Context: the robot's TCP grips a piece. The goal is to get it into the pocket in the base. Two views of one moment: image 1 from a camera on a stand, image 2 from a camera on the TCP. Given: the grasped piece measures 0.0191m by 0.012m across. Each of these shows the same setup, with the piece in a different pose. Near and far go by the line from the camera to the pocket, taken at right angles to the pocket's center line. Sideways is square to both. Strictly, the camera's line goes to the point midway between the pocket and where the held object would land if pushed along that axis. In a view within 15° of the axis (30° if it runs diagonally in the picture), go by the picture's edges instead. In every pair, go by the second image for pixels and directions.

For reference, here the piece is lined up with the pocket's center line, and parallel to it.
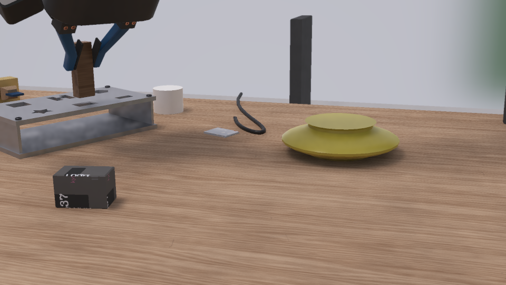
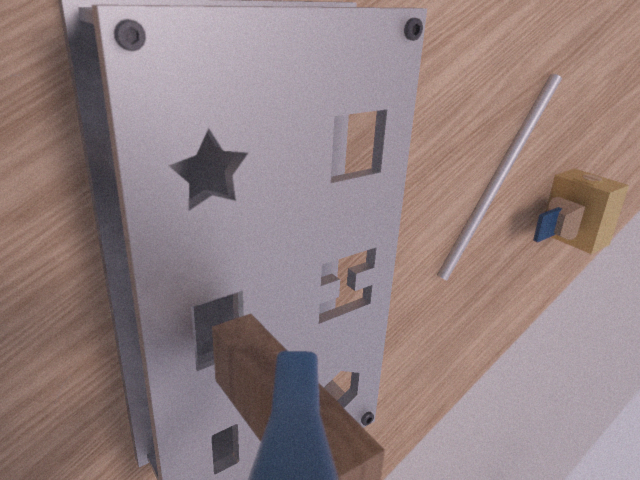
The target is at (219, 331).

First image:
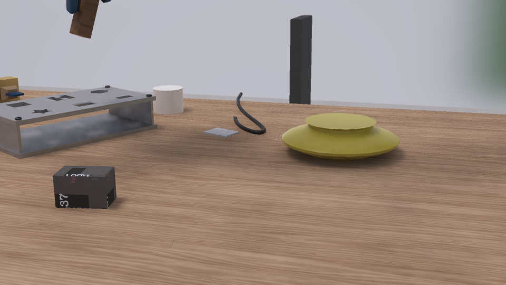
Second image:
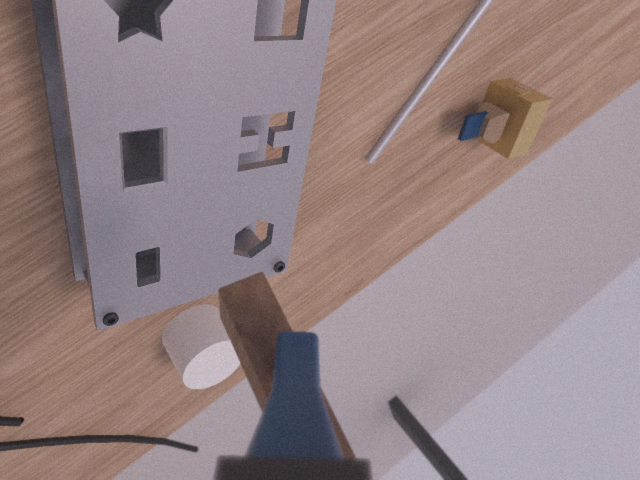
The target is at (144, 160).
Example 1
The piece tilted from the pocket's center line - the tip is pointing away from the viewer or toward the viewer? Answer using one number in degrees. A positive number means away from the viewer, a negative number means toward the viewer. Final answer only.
-16
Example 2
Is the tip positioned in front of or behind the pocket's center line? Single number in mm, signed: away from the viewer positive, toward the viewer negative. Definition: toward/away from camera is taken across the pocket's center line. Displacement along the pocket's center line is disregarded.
-0.4
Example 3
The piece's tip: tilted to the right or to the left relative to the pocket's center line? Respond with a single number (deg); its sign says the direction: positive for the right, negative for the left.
10
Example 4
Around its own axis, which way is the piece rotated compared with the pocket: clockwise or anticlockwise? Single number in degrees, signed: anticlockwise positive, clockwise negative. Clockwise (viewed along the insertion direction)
13
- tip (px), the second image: (239, 294)
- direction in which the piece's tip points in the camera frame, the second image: [-0.45, -0.81, 0.38]

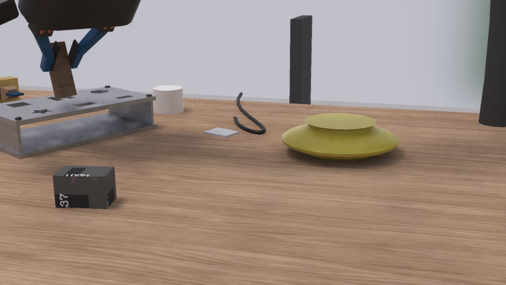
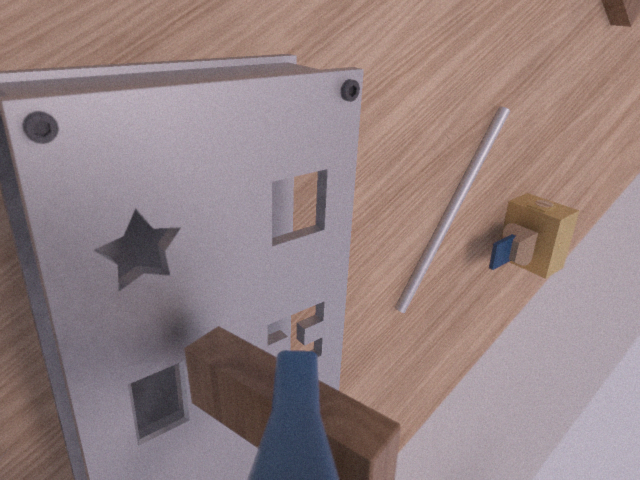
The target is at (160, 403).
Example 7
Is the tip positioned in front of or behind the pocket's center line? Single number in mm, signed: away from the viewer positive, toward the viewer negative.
-10.4
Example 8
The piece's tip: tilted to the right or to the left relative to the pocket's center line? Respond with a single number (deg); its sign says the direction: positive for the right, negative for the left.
-13
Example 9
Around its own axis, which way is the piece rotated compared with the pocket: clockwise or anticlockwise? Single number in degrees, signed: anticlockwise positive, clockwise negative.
2
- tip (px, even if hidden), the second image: (203, 363)
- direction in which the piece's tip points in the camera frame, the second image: [-0.79, -0.28, 0.54]

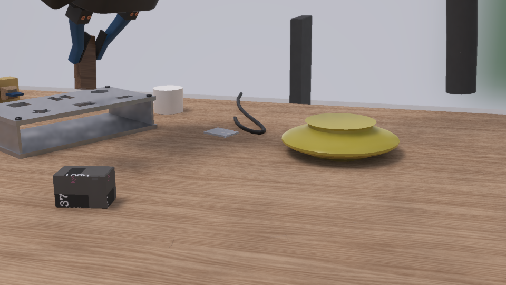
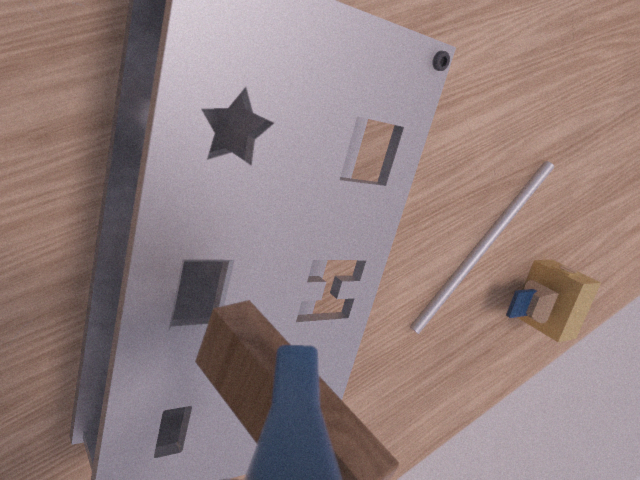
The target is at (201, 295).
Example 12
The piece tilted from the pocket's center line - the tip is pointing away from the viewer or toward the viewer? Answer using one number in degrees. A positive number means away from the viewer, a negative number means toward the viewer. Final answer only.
-17
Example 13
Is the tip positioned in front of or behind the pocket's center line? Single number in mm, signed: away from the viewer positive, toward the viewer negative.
1.7
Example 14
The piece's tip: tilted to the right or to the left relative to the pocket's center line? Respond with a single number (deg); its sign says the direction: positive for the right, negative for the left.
-2
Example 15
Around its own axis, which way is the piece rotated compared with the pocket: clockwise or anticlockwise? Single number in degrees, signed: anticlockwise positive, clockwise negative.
1
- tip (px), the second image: (221, 329)
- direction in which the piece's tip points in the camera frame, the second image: [-0.64, -0.55, 0.53]
